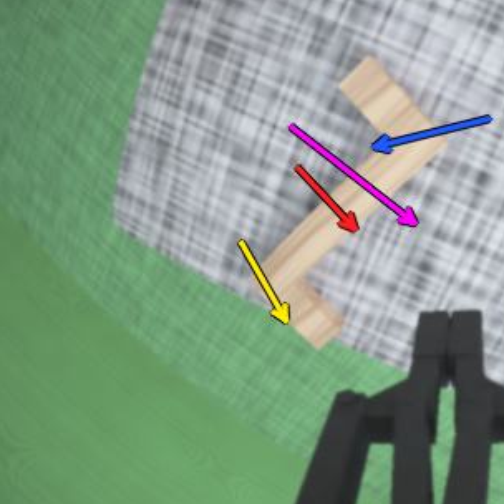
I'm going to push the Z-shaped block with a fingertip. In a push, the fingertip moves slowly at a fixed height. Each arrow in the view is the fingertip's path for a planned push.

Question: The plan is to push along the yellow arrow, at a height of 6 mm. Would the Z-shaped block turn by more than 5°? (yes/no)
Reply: yes
